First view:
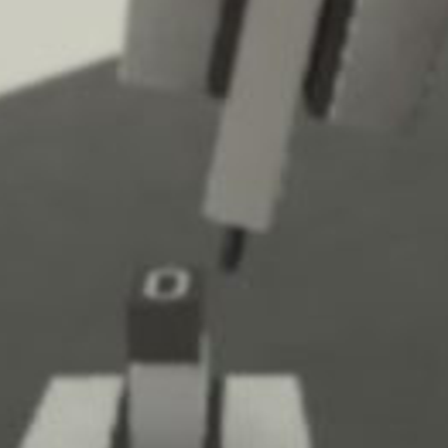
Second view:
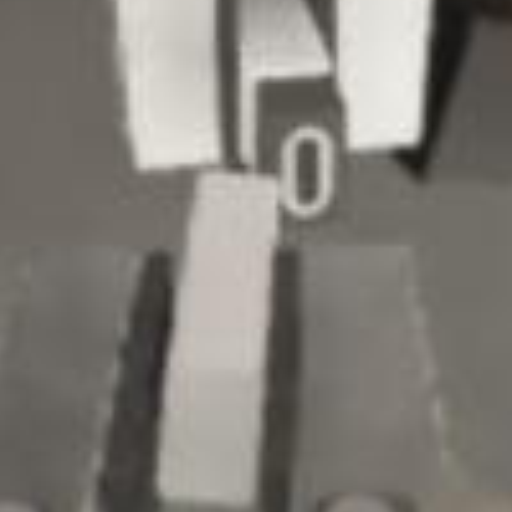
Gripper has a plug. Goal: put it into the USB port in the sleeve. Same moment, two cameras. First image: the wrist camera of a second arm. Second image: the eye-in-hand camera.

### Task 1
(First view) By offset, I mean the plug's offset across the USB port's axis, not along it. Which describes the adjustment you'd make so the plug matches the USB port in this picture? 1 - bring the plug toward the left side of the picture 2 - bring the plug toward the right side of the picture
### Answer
1
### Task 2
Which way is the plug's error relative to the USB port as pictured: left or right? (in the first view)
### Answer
Right
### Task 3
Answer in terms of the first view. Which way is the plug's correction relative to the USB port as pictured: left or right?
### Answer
Left
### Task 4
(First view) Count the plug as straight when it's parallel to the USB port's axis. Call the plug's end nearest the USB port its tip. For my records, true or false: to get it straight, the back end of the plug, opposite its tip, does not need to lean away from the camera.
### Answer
False
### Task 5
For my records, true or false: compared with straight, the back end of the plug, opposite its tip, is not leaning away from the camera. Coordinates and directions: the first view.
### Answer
True
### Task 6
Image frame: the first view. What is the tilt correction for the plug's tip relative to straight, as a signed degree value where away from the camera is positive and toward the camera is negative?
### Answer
-6°
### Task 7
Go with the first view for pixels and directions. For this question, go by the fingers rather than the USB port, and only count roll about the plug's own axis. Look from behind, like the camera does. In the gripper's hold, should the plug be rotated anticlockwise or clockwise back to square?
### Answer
It should be rotated anticlockwise by 7 degrees.
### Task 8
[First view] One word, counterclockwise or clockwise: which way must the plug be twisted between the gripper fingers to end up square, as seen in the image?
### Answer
counterclockwise
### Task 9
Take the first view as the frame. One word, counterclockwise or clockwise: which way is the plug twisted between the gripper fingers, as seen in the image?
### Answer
clockwise
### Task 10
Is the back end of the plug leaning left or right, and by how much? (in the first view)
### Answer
Right, 12°
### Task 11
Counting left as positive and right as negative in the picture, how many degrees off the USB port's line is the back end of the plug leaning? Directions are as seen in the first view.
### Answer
-12°
